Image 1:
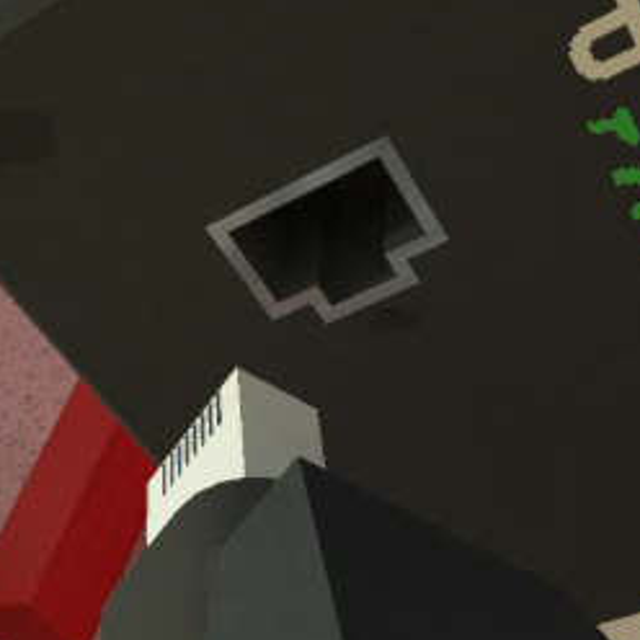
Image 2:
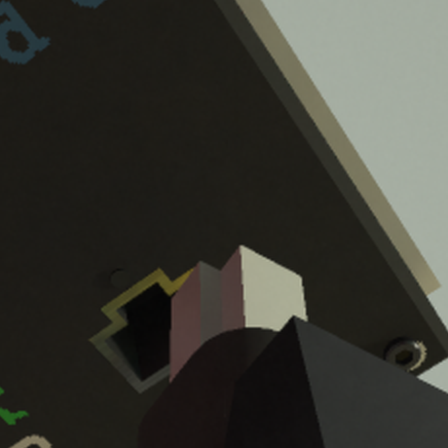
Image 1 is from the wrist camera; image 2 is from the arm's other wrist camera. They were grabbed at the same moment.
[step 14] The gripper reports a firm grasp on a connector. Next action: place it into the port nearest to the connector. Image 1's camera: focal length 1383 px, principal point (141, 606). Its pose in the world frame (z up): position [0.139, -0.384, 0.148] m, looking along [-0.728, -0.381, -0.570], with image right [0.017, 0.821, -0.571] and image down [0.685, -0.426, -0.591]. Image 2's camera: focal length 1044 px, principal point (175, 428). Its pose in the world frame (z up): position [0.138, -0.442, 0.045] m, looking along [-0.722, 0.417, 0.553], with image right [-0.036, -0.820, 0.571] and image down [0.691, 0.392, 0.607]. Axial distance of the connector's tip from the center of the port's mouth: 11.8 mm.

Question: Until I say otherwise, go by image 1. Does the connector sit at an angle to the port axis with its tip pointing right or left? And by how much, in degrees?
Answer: 7° left
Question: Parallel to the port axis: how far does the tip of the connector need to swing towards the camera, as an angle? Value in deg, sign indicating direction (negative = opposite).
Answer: +6
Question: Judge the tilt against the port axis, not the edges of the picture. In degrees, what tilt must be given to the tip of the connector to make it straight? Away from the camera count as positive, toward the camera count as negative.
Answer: -6°
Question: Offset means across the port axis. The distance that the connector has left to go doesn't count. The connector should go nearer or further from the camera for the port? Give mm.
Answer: Nearer, 10.1 mm.
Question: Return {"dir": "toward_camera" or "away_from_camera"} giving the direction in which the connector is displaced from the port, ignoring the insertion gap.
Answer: {"dir": "away_from_camera"}
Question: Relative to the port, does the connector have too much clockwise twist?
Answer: No.
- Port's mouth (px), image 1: (325, 233)
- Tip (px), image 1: (230, 445)
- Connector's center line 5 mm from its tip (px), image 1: (233, 489)
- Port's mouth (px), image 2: (167, 331)
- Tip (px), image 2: (235, 303)
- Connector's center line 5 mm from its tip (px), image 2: (237, 337)
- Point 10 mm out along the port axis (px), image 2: (179, 384)
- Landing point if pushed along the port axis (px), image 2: (216, 245)
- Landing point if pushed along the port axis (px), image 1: (245, 339)
